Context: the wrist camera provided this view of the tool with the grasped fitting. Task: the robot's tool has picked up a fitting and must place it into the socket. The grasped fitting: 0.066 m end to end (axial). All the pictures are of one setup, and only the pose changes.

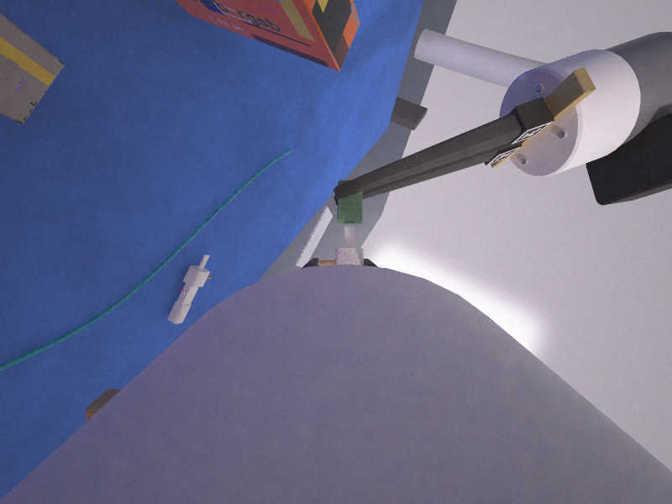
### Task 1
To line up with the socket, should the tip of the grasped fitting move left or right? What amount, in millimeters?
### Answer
0.0 mm
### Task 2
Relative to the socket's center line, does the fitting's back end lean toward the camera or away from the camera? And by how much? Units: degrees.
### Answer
0°

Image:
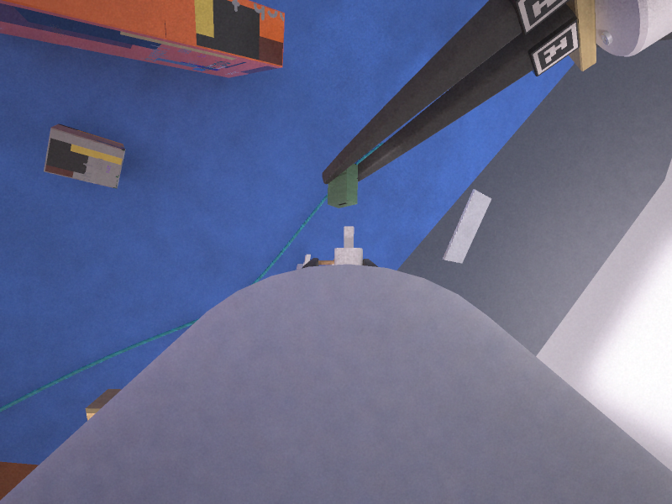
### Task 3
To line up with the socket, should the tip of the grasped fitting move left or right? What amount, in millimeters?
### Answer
Left, 4.0 mm
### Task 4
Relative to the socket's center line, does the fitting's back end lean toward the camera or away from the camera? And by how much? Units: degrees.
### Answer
0°
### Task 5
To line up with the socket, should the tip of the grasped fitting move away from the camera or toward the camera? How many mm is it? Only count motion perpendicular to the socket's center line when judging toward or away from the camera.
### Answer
Toward, 6.6 mm

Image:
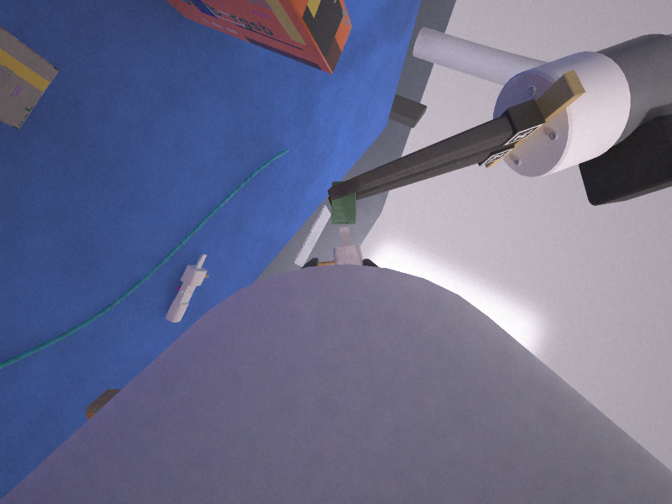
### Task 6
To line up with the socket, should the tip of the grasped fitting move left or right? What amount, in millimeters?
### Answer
Left, 0.4 mm
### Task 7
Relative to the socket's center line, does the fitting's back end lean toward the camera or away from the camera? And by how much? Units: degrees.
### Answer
Toward, 9°

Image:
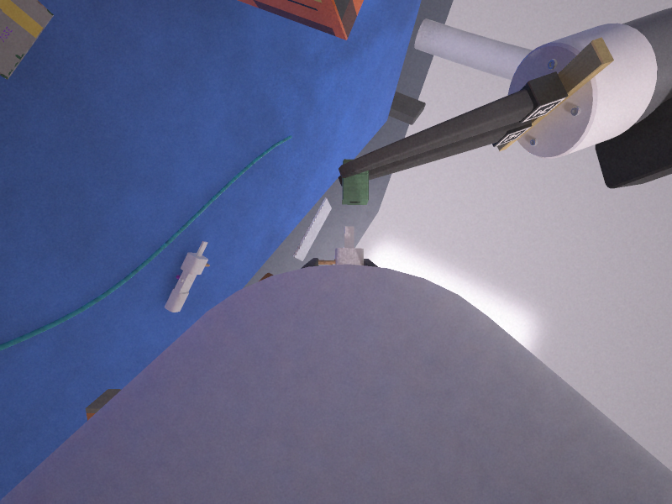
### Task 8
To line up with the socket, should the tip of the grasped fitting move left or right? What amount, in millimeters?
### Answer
Right, 3.1 mm
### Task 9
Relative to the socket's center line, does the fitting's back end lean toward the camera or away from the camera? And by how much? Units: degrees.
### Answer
0°
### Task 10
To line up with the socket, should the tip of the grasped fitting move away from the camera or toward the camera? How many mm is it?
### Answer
Toward, 7.2 mm

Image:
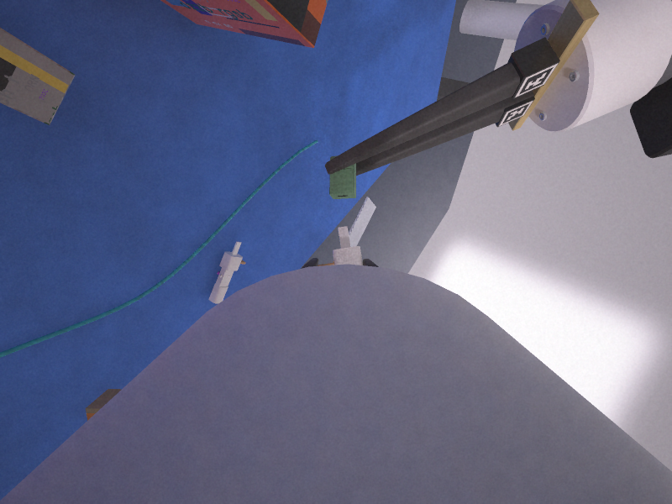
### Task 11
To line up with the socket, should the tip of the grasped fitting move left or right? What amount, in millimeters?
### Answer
0.0 mm
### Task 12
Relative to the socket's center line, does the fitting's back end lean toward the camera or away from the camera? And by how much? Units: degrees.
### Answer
Toward, 2°
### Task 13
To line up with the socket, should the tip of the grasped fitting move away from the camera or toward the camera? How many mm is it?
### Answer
Away, 1.1 mm

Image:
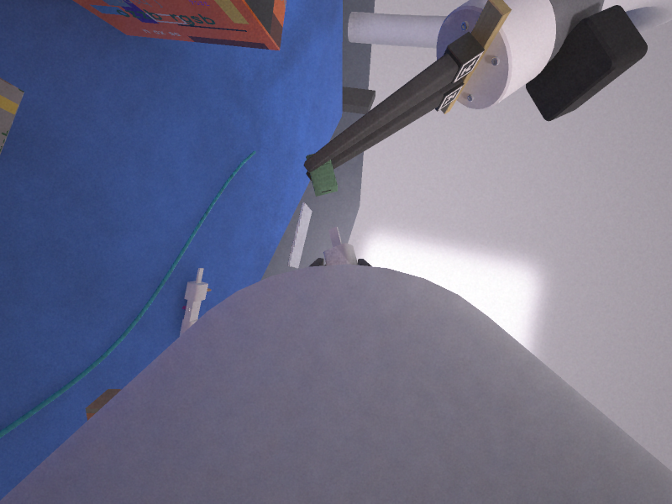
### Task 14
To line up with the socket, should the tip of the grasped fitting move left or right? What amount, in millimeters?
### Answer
Right, 1.8 mm
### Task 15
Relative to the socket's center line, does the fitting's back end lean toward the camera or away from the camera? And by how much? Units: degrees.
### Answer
Toward, 10°
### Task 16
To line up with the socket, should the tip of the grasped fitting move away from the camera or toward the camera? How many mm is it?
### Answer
Away, 2.4 mm

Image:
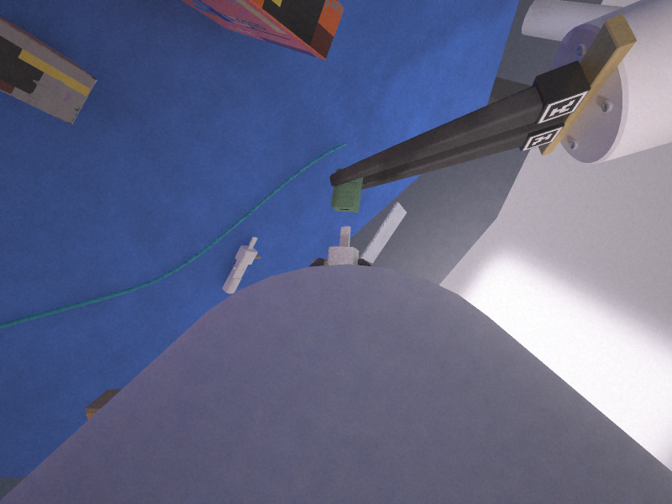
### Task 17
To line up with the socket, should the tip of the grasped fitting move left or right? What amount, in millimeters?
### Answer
Left, 2.3 mm
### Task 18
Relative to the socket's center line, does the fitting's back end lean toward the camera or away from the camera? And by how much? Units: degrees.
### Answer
Toward, 6°

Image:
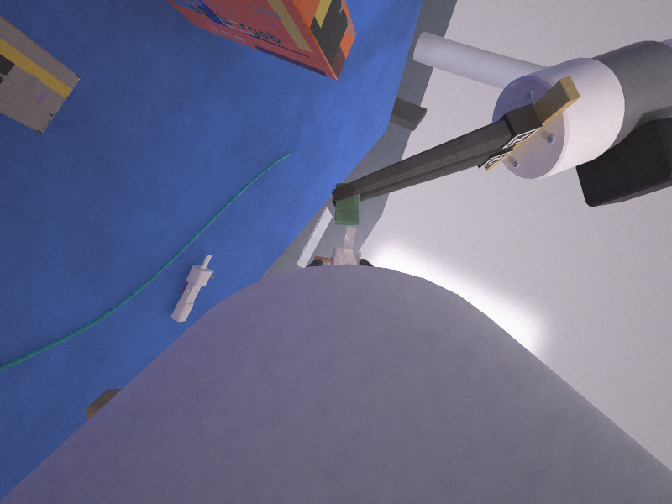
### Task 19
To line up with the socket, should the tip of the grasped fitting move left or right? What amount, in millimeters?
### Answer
Left, 2.8 mm
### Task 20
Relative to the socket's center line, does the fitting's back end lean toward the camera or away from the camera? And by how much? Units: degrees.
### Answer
Away, 5°
